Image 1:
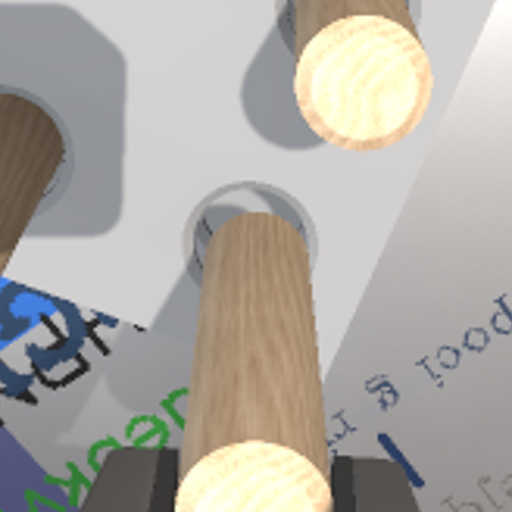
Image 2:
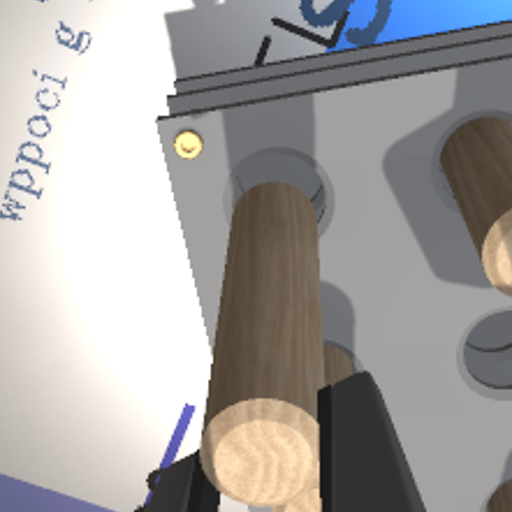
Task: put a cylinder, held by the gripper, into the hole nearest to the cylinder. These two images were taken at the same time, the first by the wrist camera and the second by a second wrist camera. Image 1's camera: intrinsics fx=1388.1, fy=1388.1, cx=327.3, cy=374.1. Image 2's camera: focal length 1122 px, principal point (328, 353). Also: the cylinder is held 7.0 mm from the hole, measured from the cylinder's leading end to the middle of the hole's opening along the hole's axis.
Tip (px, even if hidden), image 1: (257, 258)
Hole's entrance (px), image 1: (250, 247)
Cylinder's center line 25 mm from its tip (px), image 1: (256, 313)
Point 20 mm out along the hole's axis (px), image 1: (246, 292)
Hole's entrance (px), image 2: (279, 202)
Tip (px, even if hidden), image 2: (274, 219)
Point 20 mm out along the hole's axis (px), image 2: (277, 235)
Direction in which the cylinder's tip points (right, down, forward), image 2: [-0.03, -0.47, 0.88]
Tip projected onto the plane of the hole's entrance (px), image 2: (275, 207)
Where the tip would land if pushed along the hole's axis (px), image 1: (258, 243)
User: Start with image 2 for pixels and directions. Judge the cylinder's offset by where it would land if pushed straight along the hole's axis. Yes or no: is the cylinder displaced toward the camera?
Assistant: No
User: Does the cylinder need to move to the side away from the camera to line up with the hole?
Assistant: No
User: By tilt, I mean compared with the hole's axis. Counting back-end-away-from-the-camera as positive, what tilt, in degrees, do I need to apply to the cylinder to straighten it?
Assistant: -2 degrees
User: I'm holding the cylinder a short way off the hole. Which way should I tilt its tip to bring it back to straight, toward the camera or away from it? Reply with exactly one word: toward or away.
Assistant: away
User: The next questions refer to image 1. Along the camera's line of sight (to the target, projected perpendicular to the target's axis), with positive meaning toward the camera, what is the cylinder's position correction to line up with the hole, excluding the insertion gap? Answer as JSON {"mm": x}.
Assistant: {"mm": -1}
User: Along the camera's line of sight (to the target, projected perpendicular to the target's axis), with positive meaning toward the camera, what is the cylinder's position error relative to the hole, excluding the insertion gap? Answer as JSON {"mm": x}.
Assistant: {"mm": 1}
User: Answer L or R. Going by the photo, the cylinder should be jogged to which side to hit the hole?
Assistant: L
